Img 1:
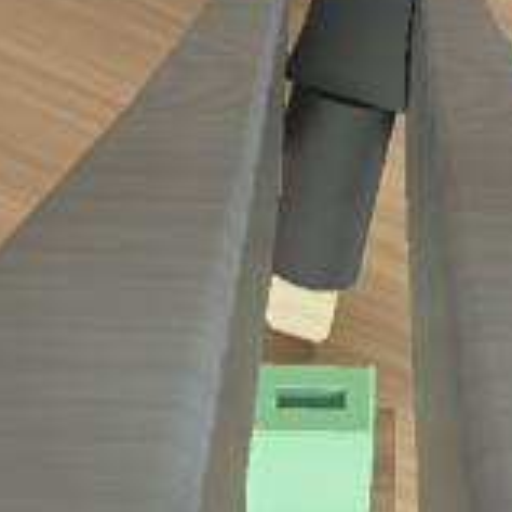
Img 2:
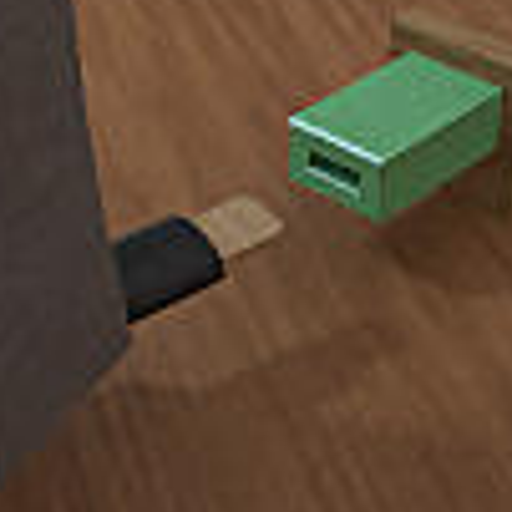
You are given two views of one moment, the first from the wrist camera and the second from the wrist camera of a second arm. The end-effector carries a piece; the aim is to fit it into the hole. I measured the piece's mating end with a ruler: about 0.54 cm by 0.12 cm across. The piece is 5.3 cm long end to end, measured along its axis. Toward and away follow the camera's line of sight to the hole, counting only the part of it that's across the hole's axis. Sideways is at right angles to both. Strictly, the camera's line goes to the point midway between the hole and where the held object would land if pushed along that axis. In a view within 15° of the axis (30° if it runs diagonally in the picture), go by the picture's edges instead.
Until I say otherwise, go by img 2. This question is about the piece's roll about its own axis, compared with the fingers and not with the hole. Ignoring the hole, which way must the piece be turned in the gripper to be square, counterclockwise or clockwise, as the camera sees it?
It must be turned counterclockwise in the gripper.

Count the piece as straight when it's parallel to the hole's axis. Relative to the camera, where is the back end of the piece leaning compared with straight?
Away from the camera

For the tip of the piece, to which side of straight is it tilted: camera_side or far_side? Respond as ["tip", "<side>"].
["tip", "camera_side"]

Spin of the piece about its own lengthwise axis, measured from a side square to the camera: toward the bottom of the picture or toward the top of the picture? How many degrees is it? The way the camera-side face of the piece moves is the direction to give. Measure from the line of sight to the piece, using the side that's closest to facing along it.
Can't tell exactly from this view: somewhere between 49° up and 18° up. A closer look or another angle would help.

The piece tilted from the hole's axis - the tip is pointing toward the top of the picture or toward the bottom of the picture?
down

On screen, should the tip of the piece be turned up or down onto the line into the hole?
up

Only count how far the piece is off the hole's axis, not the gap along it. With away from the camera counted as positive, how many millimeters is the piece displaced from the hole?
-1.6 mm

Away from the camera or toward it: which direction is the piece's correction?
Away from the camera.

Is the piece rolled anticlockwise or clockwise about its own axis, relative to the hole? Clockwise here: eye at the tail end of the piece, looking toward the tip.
clockwise

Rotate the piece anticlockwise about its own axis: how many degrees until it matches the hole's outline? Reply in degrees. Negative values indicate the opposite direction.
13

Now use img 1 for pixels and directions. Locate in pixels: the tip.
[296, 330]

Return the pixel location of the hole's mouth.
[310, 397]

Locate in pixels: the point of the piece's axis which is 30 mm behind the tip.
[346, 84]

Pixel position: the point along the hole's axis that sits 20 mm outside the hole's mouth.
[313, 256]

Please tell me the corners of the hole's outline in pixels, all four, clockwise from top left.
[277, 386], [345, 388], [344, 408], [275, 406]

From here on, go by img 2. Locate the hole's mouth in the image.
[332, 171]

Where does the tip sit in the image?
[269, 213]

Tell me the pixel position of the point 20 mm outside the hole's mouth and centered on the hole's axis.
[194, 254]

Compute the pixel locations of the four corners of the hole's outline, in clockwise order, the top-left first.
[308, 150], [359, 175], [357, 192], [307, 167]

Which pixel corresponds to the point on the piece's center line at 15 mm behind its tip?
[143, 272]

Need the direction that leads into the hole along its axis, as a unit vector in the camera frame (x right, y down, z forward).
[0.72, -0.31, 0.61]

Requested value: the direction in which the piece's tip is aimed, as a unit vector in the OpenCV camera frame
[0.80, -0.27, 0.53]

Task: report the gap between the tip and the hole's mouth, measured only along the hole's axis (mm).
11.3 mm

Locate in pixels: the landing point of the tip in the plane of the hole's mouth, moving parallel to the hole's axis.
[344, 168]

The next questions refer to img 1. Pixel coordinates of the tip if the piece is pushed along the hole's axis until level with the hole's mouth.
[295, 406]
